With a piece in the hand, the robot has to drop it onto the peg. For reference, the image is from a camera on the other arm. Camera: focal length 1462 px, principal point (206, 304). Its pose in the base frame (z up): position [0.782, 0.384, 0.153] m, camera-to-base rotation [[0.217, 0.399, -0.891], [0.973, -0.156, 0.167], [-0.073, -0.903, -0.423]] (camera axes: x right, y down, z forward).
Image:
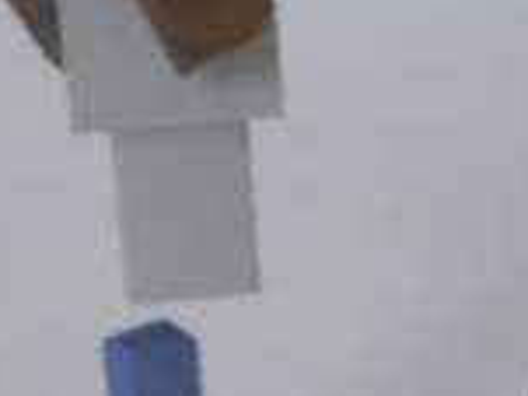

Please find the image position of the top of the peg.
(148, 333)

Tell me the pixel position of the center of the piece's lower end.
(194, 293)

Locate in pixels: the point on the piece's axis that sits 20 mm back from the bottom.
(181, 157)

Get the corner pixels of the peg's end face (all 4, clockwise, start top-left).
(106, 335), (166, 315), (190, 332), (130, 352)

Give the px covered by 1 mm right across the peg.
6.8

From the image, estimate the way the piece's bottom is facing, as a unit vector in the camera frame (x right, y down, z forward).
[0.09, 0.99, 0.12]

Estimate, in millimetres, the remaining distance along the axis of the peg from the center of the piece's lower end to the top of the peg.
4.2 mm

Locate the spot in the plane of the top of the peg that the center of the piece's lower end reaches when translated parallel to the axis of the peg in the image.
(196, 318)

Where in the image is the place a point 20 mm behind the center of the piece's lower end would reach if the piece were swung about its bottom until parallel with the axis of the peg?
(183, 165)

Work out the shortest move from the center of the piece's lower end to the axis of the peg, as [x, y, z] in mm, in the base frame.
[2.5, -7.7, 0.0]

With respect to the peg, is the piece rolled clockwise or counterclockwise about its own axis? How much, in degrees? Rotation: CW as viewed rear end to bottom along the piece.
30 degrees clockwise

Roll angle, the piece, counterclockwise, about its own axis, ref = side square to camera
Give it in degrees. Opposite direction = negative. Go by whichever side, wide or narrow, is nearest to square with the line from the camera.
-1

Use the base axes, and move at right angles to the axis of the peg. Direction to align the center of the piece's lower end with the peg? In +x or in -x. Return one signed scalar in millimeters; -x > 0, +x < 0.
-2.5

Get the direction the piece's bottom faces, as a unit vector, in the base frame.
[0.31, -0.05, -0.95]

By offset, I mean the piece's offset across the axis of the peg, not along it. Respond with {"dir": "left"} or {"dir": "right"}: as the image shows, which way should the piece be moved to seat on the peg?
{"dir": "left"}

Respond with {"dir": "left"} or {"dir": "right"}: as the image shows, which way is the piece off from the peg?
{"dir": "right"}

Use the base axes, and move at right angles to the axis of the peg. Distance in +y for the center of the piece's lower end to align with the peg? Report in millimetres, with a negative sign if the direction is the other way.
-7.7

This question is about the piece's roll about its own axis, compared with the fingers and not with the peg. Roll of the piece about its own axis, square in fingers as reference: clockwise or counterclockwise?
Clockwise

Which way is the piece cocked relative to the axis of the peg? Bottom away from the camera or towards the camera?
Towards

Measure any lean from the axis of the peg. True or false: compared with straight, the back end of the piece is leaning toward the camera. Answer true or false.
false

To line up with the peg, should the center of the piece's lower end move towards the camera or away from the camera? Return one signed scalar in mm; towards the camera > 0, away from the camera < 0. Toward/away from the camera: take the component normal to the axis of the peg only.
3.6

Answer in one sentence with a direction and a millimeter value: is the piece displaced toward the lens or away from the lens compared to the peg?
It is displaced 3.6 mm away from the lens.

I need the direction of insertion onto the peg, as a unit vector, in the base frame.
[0.00, 0.00, -1.00]
